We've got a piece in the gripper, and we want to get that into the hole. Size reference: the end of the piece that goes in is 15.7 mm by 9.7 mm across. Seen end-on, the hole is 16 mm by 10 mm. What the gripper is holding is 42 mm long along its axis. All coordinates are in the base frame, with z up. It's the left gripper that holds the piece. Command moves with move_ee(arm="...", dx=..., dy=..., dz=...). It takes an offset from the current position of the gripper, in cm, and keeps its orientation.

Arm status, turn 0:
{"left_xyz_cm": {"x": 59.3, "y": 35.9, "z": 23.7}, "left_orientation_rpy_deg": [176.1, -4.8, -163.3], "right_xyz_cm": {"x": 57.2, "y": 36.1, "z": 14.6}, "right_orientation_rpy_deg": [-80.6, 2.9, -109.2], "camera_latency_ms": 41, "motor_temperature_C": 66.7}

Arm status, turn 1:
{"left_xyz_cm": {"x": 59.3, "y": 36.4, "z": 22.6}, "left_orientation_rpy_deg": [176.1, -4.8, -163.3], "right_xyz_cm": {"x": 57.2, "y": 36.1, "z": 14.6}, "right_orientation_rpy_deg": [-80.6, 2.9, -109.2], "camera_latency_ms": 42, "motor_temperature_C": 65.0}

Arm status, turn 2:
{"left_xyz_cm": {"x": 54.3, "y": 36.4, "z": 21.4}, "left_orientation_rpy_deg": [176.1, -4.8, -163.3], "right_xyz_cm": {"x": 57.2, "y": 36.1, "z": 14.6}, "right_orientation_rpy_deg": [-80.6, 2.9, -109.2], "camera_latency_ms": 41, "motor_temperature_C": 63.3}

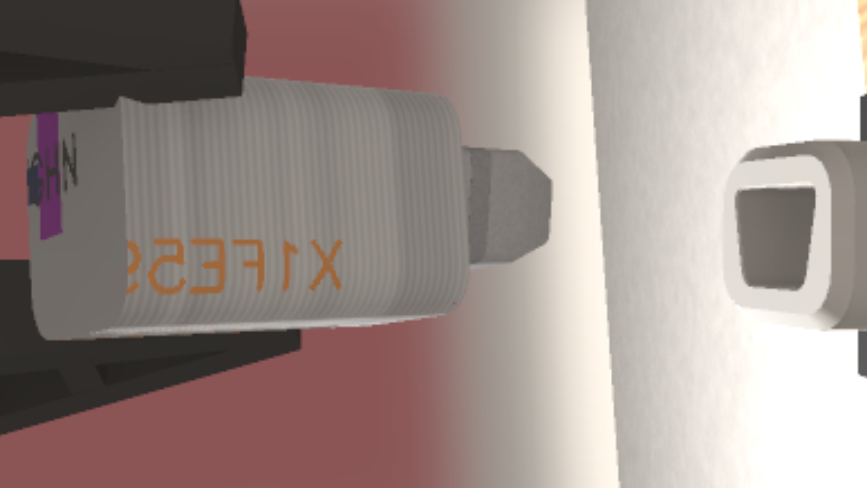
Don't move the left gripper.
move_ee(arm="left", dx=0.0, dy=0.0, dz=0.0)

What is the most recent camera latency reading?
41 ms
